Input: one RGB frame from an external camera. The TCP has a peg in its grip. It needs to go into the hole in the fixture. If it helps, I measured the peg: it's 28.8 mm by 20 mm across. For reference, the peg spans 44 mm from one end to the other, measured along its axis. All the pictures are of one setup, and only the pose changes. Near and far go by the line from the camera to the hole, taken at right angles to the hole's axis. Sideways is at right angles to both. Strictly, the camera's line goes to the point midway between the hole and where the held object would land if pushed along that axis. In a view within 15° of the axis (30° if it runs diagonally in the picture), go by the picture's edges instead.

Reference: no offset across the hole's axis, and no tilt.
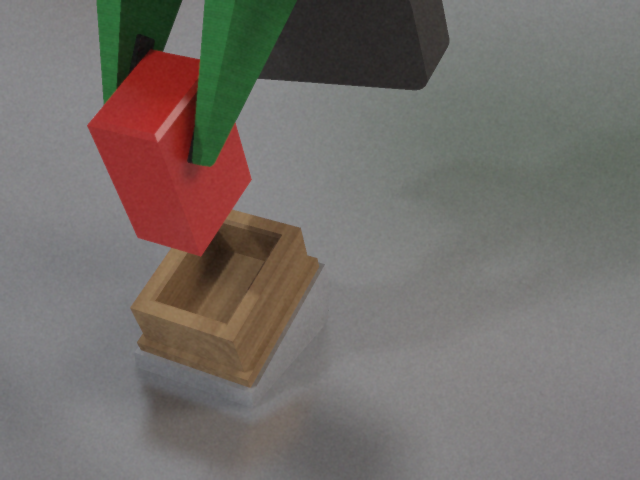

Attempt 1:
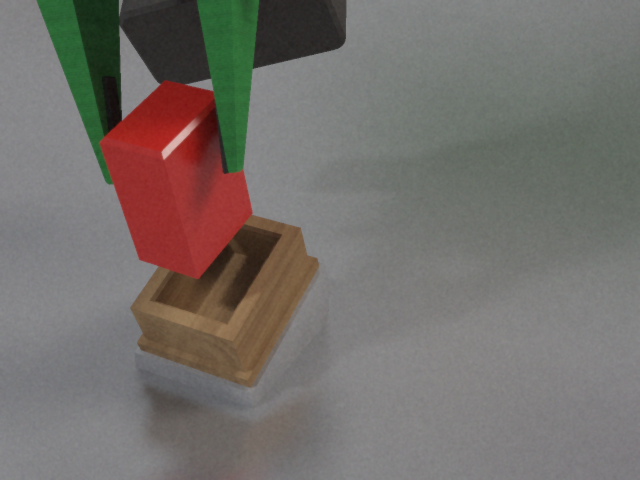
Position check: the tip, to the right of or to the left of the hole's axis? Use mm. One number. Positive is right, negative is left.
-2

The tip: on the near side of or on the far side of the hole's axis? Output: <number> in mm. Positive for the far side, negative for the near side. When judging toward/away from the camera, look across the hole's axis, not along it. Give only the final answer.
2

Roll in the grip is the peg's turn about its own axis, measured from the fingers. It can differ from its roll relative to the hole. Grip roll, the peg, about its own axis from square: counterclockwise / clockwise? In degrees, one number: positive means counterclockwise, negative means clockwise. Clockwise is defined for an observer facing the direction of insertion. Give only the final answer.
-24

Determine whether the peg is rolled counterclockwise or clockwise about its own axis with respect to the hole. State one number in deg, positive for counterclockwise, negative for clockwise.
-2

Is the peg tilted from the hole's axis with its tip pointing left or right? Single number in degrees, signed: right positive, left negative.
-4

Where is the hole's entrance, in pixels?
[217, 267]

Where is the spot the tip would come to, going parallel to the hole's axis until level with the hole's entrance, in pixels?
[207, 264]

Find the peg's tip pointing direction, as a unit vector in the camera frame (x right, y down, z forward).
[0.11, 0.73, 0.68]

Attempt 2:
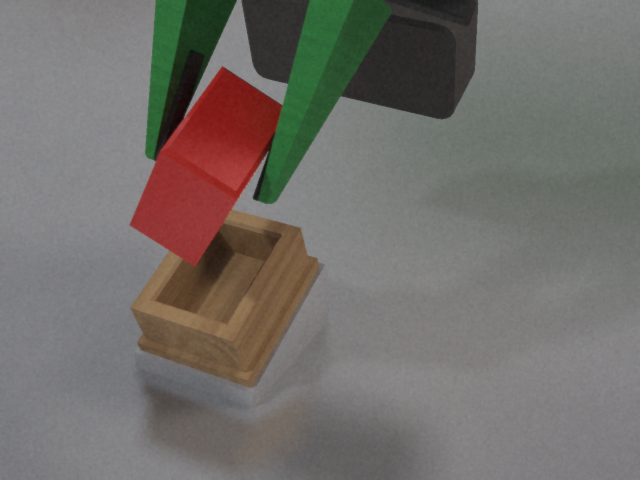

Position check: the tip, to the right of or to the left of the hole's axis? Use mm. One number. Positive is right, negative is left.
-2

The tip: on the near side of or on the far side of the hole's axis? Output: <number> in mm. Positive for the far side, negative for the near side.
-1

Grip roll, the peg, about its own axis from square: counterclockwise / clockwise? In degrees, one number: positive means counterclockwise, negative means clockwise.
0

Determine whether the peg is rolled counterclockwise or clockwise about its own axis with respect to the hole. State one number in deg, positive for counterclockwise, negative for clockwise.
0

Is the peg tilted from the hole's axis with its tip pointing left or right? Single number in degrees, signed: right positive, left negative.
-21

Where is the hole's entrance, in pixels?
[217, 267]

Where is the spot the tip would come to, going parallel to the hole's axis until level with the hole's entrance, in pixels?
[212, 272]

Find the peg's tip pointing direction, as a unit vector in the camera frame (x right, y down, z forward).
[-0.34, 0.38, 0.86]

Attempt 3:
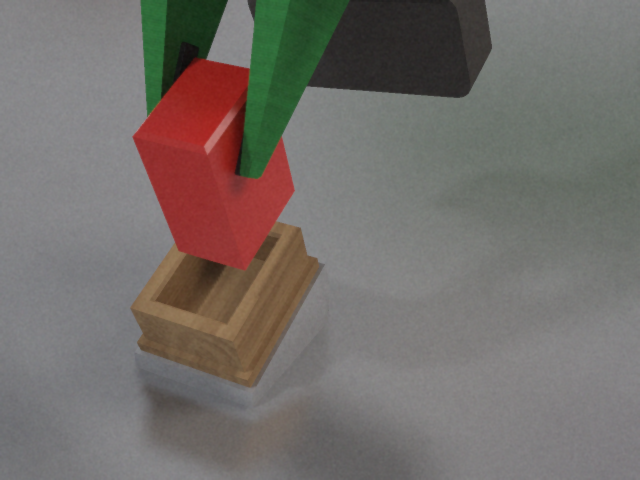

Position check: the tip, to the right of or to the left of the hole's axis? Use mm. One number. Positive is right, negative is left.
10

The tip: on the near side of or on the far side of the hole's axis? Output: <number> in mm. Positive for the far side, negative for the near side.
-11

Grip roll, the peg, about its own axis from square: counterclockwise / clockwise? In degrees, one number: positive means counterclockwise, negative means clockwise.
0

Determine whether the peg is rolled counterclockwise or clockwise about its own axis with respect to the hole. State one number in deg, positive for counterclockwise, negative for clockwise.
0

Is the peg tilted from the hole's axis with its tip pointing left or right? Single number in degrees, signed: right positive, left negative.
0

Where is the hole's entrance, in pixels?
[217, 267]

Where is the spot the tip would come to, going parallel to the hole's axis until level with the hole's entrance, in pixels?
[257, 283]

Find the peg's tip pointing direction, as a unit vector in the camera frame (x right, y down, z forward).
[0.14, 0.64, 0.76]

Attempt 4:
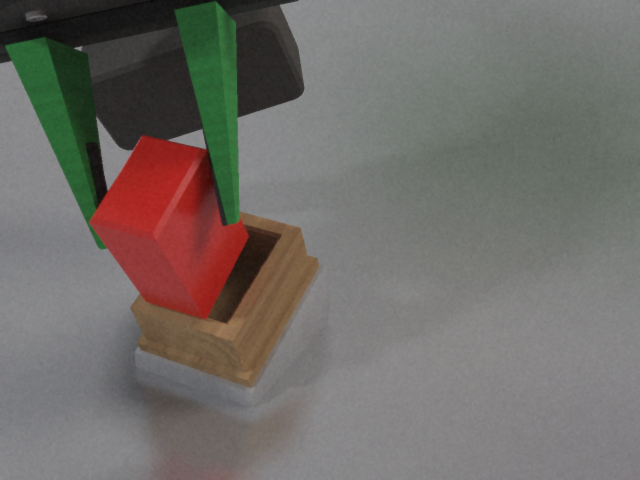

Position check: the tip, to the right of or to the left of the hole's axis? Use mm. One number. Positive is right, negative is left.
-5

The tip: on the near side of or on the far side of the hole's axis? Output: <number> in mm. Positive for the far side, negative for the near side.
-1

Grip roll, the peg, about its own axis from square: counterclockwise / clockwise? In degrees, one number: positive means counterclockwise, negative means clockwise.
-30

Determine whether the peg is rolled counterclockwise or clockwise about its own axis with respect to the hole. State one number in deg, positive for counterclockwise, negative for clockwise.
1

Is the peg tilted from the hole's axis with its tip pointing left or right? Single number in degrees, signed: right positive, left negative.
5

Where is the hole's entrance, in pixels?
[217, 267]

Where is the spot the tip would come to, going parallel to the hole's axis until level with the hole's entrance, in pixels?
[200, 275]

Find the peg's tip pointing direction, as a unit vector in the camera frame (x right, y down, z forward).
[0.19, 0.54, 0.82]

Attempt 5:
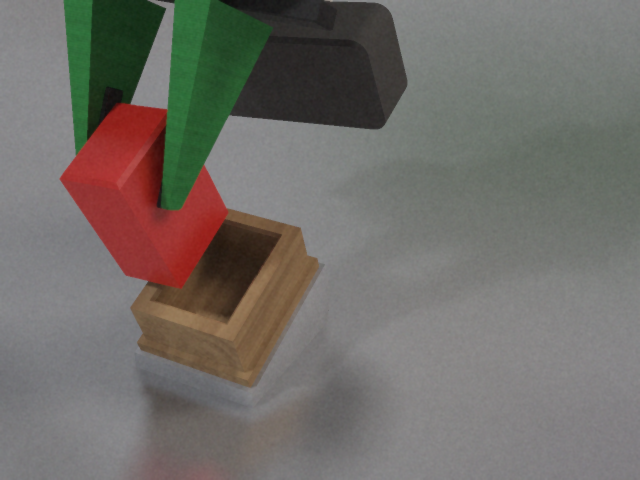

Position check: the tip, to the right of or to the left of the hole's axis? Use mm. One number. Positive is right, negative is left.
-8

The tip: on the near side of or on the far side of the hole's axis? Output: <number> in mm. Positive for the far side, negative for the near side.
8

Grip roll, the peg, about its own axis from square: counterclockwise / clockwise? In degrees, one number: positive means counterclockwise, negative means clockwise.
0

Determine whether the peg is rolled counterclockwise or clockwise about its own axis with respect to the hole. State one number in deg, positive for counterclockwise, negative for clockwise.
0

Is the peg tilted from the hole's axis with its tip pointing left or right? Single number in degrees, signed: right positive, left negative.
6

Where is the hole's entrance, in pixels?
[217, 267]

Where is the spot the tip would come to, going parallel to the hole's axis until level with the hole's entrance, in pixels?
[184, 258]

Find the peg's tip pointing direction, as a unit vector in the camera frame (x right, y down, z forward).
[0.26, 0.63, 0.73]

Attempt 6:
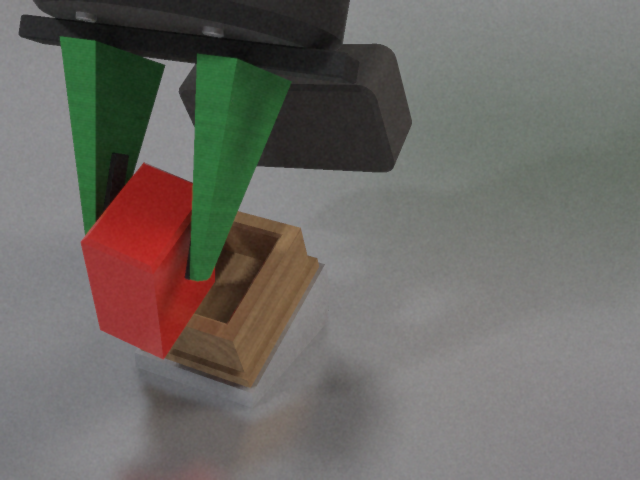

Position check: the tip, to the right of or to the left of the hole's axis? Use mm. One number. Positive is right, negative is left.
-20

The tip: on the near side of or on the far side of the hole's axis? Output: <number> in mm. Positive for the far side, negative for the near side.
-8

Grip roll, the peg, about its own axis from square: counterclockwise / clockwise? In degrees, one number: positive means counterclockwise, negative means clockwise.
-5

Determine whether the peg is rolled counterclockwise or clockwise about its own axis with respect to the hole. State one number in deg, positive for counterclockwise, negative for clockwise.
0

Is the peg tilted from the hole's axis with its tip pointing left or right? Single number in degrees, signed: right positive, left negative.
-10

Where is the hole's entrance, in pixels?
[217, 267]

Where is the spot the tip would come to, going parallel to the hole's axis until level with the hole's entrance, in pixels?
[161, 312]

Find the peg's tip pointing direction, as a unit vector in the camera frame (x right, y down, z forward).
[-0.07, 0.59, 0.80]

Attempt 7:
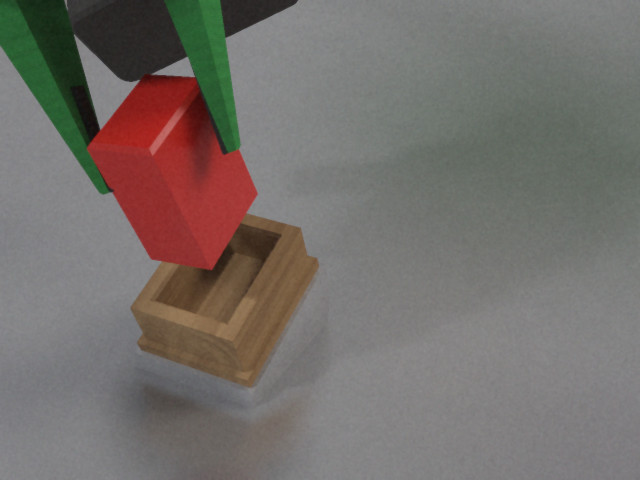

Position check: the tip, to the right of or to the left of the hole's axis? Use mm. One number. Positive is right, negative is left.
1

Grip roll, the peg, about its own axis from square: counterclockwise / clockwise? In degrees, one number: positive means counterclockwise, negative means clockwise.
-30

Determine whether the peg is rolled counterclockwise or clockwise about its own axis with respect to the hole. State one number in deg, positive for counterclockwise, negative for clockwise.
2

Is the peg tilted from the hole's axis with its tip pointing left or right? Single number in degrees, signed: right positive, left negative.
5

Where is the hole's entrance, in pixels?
[217, 267]

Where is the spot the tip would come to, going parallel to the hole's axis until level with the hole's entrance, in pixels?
[220, 266]

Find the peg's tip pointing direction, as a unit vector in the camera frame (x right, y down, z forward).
[0.26, 0.67, 0.70]
